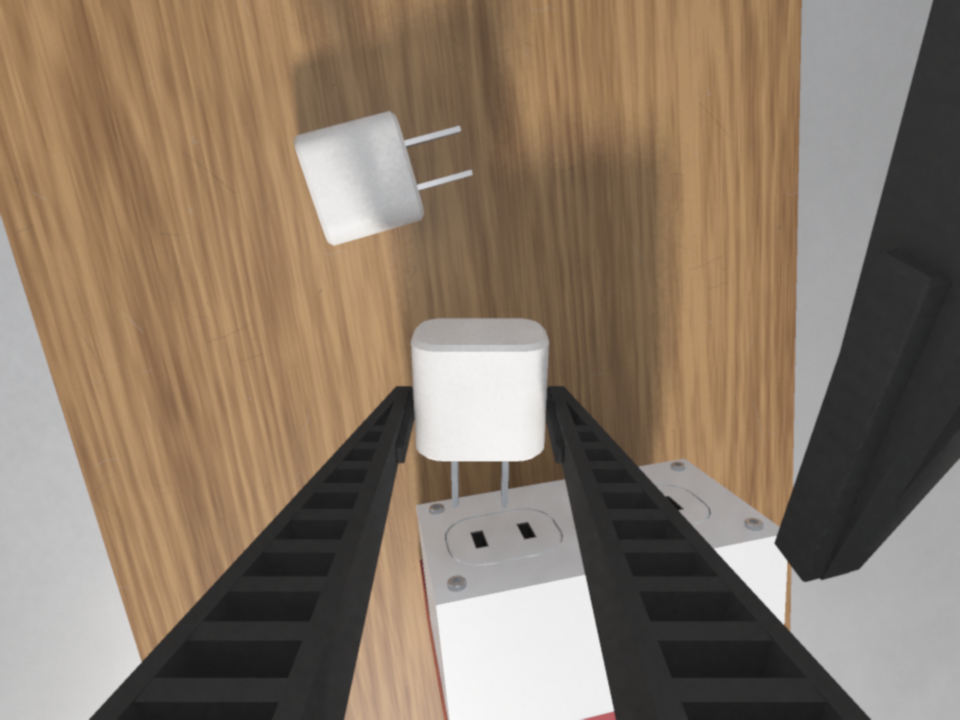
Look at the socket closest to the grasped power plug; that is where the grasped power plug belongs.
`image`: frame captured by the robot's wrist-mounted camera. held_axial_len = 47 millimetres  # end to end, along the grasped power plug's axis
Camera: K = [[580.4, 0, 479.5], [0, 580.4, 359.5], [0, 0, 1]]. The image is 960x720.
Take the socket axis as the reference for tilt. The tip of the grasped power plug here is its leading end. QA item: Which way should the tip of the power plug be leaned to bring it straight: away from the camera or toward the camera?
The tip should be leaned 8° toward the camera.

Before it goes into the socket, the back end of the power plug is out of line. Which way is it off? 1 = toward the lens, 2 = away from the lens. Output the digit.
1

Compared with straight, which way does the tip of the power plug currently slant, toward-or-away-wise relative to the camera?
Away from the camera

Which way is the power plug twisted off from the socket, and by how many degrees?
Clockwise, 12°

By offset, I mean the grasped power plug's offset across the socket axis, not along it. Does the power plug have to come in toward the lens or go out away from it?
in

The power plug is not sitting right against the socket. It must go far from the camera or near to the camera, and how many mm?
Near to the camera, by 2.0 mm.

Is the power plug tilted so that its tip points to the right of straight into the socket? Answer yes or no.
no

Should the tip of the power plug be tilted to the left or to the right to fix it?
The tip should be tilted to the right.

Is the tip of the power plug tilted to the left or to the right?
The tip is tilted to the left.

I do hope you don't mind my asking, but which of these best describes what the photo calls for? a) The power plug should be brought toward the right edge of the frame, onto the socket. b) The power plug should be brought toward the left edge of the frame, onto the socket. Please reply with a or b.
a

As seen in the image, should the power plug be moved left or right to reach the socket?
Right

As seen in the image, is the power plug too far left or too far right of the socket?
Too far left
